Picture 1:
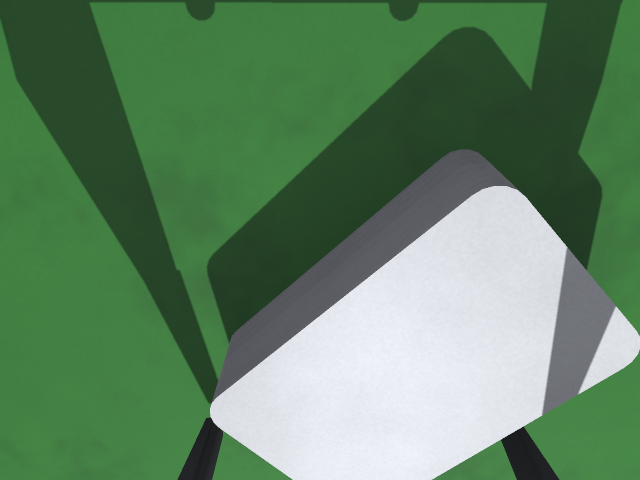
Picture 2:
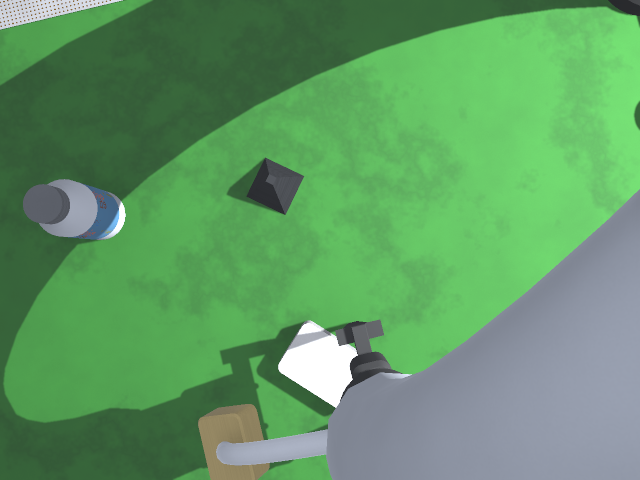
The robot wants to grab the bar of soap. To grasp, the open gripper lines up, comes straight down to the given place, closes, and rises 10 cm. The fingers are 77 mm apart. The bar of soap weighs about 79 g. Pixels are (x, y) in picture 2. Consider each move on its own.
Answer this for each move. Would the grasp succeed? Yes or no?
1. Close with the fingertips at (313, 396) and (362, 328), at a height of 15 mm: Yes
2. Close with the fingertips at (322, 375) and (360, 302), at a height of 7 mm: No
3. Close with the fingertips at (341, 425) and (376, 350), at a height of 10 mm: Yes
